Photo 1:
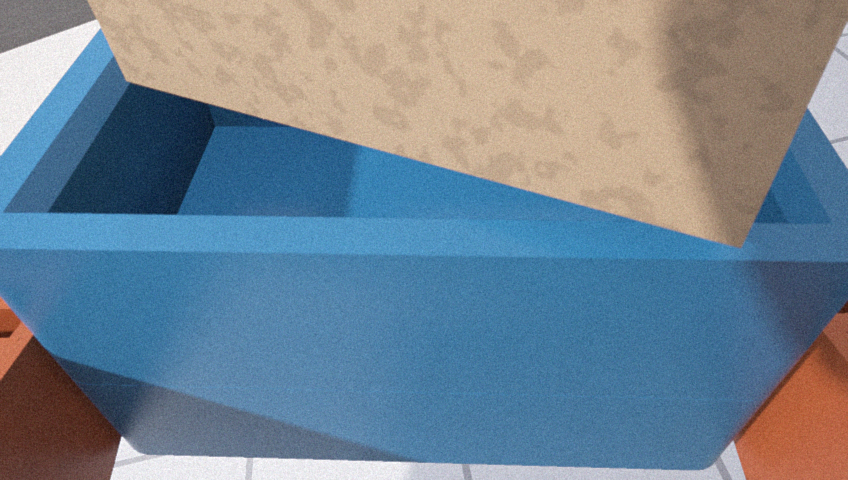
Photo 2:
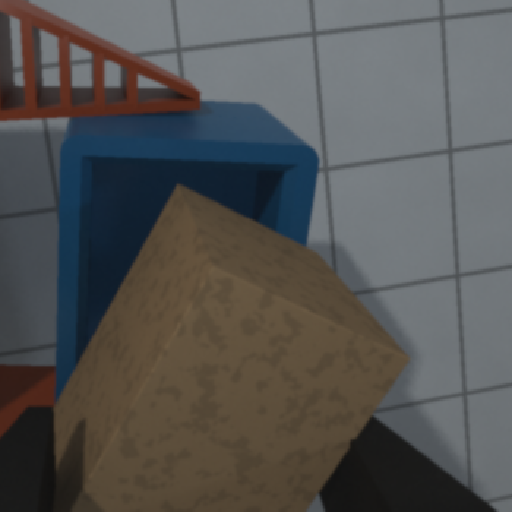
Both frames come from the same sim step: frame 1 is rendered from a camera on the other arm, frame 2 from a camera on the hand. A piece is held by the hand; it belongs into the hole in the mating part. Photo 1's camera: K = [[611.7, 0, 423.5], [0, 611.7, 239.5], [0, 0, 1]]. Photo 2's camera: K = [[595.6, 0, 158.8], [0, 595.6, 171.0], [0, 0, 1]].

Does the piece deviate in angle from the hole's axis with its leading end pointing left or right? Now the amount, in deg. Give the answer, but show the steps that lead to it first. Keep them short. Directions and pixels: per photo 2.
Leading end at (177, 341)
30 mm back along its center line: (199, 444)
If it were straight, that would be at (197, 451)
The difference has a component of 3.1 px right
At about 6.41 px/mm, that's 3.1 / 6.41 = 0.5 mm
Its rear end leans asin(0.5 / 30) = 1° that way, so its leading end points left
=> left, 1°
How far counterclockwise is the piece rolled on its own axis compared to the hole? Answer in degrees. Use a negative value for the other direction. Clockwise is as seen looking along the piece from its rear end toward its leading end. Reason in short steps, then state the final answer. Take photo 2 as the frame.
Across its leading end, its midline runs from (106, 310) to (243, 370)
Matched to the hole, that would run from (98, 340) to (253, 342)
So it's rolled about 24° clockwise
=> -24
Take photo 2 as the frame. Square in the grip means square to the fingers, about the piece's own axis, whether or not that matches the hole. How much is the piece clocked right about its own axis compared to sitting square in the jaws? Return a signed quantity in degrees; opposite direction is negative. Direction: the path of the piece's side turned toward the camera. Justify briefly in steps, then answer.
Across its leading end, its midline runs from (106, 310) to (243, 370)
Square in the fingers, that would run from (98, 343) to (253, 339)
So it's rolled about 27° right
=> 27
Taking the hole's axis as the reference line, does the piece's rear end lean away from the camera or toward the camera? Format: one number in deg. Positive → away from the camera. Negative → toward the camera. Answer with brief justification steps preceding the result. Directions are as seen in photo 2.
If it were straight, the piece would be seen about 34° from end-on
It's seen about 32° from end-on
Its rear end leans 34 - 32 = 2° toward the camera, so its leading end points away from the camera
=> -2
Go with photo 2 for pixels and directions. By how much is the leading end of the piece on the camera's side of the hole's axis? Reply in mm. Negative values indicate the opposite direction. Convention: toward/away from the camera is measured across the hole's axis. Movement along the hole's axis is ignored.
-3.4
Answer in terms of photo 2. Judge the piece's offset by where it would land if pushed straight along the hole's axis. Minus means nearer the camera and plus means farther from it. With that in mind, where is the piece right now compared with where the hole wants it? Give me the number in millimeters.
+3.4 mm
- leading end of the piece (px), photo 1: (451, 57)
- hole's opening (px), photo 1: (417, 77)
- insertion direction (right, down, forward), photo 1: [0.02, 0.68, 0.74]
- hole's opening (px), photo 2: (177, 319)
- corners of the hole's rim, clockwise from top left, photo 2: (92, 166), (287, 174), (248, 446), (81, 447)
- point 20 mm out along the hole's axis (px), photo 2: (190, 381)
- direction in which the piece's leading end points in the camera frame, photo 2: [-0.09, -0.26, 0.96]
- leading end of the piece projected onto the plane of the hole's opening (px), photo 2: (175, 334)
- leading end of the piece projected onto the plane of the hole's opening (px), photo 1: (451, 79)
